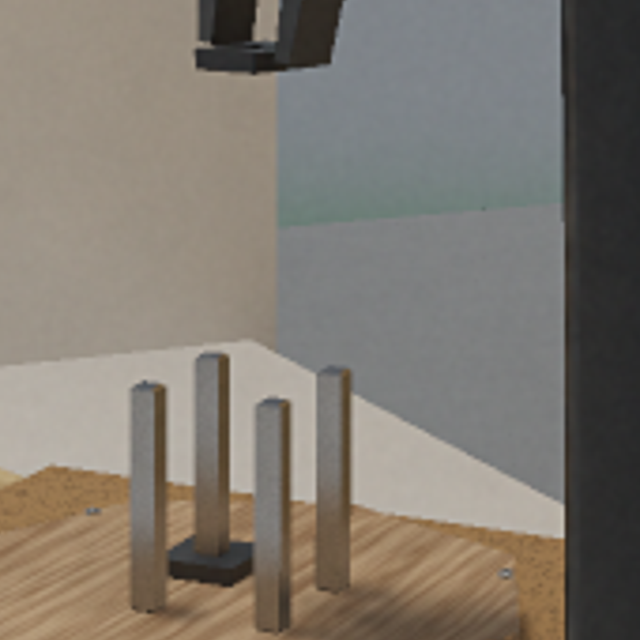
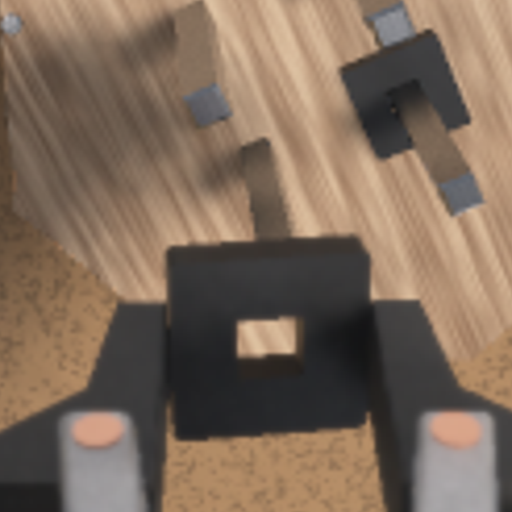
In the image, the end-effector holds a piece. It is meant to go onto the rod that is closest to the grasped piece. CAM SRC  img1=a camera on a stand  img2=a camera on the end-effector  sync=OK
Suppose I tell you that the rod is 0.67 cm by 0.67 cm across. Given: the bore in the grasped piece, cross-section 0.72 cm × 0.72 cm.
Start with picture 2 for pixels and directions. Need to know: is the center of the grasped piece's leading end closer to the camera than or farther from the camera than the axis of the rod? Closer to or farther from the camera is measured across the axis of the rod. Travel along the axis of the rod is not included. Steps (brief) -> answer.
Picture 2: leading end at [264, 326], rod at [207, 108]
Picture 1: leading end at [259, 67], rod at [273, 400]
Let g be the gap along the axis, d the offset away from picture 2's camera, and s the offset to the right in picture 2
s ≈ 3.1 mm
In picture 2 it looks 25.4 mm out along the axis: 0.34 g + 0.94 d - 0.02 s = 25.4
In picture 1 it looks 77.5 mm out along the axis: 0.97 g + 0.19 d + 0.17 s = 77.5
Solving: g = 79.7 mm, d = -1.7 mm
Final answer: closer

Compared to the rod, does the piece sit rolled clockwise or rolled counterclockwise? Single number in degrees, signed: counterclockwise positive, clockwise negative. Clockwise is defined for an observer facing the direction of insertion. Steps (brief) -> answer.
Across its leading end, its midline runs from [167, 333] to [359, 320]
Matched to the rod, that would run from [175, 366] to [352, 286]
So it's rolled about 23° clockwise
Final answer: -23
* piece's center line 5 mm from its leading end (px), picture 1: [259, 46]
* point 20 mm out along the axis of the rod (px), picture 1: [274, 318]
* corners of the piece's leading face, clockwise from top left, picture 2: [164, 244], [361, 232], [357, 403], [169, 418]
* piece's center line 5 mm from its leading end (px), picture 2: [270, 349]
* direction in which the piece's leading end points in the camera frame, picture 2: [-0.11, -0.34, 0.94]
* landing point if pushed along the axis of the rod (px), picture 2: [224, 95]
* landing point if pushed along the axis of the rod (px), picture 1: [258, 399]
